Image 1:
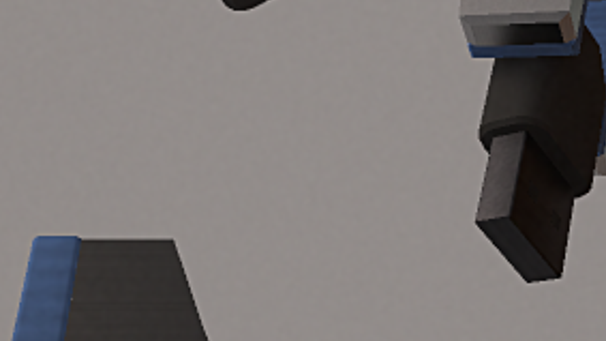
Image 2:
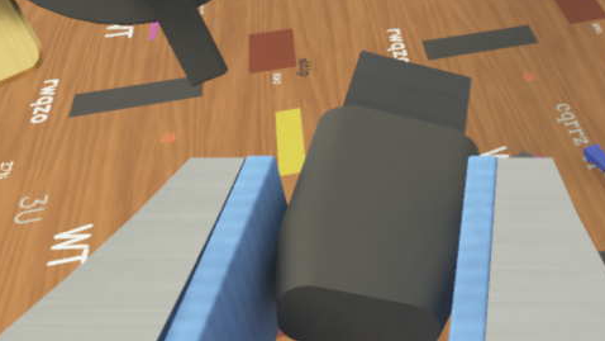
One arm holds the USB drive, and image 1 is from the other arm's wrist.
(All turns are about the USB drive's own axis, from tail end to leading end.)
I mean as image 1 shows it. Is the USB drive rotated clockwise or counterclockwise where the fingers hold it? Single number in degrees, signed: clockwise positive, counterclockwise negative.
-17
